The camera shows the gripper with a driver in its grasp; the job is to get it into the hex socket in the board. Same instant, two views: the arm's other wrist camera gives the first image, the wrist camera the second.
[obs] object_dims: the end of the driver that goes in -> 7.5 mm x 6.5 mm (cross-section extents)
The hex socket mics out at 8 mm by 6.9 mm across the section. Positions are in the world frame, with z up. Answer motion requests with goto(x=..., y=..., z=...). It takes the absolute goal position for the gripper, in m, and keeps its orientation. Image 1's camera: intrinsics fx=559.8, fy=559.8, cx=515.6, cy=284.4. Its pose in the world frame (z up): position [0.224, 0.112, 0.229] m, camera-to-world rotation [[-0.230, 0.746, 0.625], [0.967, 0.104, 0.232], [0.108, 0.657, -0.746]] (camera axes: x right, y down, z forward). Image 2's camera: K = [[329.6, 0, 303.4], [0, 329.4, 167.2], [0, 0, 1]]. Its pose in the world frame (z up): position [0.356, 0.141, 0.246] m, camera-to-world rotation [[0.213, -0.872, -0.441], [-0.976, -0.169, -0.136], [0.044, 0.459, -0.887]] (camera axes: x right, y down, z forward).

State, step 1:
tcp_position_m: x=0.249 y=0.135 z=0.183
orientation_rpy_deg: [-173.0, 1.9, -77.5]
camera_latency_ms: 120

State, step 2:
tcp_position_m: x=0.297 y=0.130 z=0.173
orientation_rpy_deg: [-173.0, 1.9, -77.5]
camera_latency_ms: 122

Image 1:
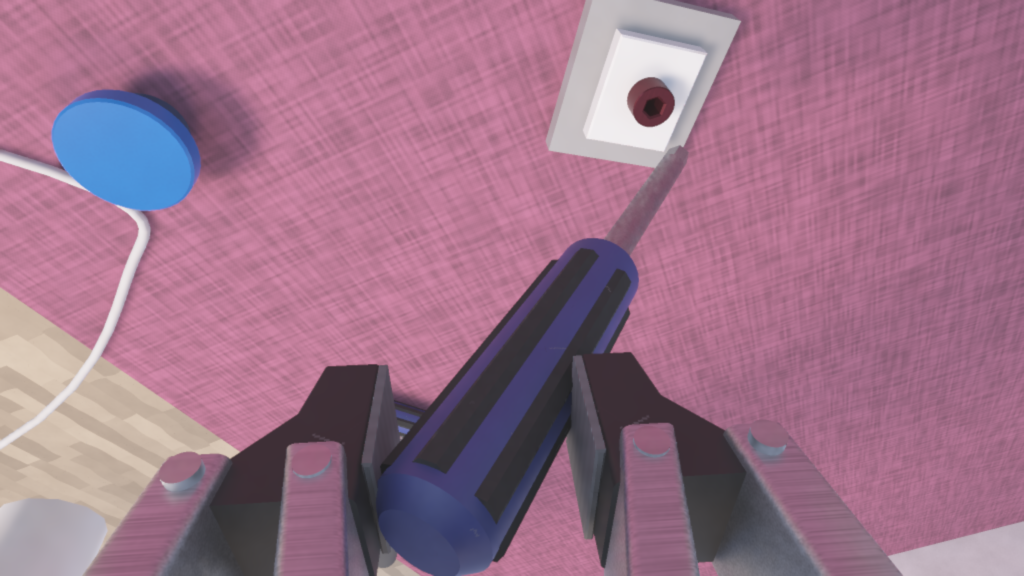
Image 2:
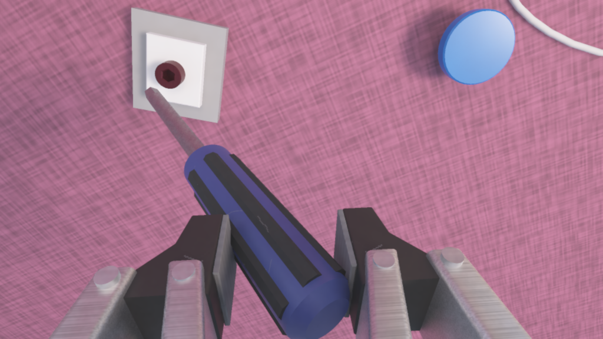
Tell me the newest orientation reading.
[-173.0, 1.9, -77.5]
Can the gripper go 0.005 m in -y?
goto(x=0.297, y=0.125, z=0.173)
